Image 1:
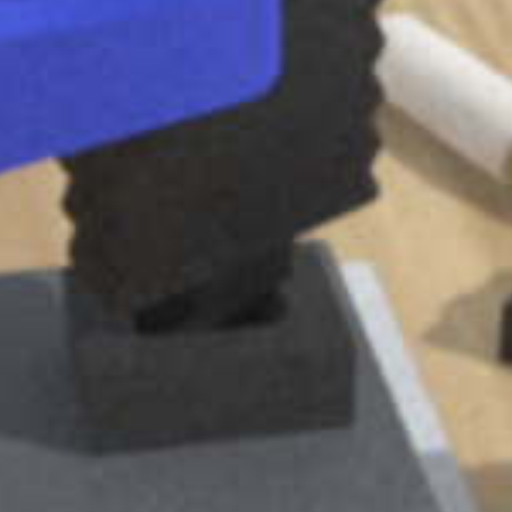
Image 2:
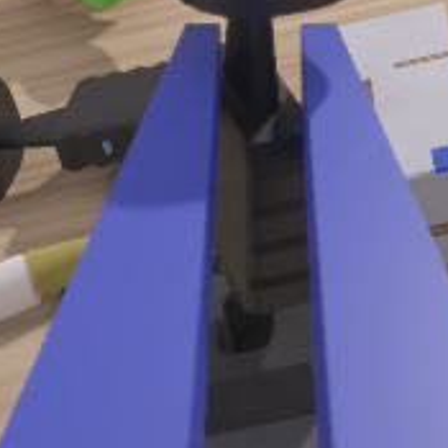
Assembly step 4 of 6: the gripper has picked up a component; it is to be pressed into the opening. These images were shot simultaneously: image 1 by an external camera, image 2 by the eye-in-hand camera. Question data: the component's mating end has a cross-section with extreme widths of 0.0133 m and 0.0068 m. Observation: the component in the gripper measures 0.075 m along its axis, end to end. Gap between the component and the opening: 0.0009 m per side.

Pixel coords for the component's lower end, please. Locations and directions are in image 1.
(227, 281)
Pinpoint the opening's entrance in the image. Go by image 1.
(205, 304)
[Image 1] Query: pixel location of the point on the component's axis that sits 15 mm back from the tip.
(223, 176)
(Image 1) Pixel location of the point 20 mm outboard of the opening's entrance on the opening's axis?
(202, 131)
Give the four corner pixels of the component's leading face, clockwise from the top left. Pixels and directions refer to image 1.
(156, 285), (264, 236), (298, 276), (188, 327)
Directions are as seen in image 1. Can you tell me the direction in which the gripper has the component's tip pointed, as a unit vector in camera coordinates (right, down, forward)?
[0.02, 0.63, 0.78]
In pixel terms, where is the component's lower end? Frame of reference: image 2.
(251, 289)
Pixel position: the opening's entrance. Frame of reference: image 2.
(246, 318)
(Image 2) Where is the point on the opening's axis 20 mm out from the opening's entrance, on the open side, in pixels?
(212, 217)
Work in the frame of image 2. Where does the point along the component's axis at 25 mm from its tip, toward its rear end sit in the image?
(250, 162)
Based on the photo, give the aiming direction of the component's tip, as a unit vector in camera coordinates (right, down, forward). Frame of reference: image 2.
[0.00, 0.90, 0.43]
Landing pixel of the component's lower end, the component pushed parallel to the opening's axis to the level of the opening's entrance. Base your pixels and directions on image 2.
(257, 308)
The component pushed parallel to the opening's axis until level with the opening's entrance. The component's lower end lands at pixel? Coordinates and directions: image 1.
(227, 312)
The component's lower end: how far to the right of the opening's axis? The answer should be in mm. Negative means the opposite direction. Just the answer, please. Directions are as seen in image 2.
2.3
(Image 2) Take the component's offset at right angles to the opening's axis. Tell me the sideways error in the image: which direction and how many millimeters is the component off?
Right, 2.3 mm
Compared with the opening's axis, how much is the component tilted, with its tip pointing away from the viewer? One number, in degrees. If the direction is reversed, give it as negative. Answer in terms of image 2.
7.2
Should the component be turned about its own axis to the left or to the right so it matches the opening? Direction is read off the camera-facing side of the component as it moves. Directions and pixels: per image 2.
Left
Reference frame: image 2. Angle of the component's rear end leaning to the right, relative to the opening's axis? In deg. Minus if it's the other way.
13.9
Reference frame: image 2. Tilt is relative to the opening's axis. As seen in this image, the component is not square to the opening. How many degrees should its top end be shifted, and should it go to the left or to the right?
13.9 degrees, to the left
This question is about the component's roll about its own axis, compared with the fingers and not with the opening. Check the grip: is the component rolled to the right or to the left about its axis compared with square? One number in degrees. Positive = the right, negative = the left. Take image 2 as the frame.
20.1
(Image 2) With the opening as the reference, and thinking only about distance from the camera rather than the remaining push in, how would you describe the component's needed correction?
Closer to the camera
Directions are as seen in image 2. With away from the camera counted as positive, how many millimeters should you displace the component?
-1.5 mm
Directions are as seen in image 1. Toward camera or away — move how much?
1.6 mm away from the camera.
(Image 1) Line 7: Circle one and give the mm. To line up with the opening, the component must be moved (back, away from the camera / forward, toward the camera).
Back, away from the camera, 1.6 mm
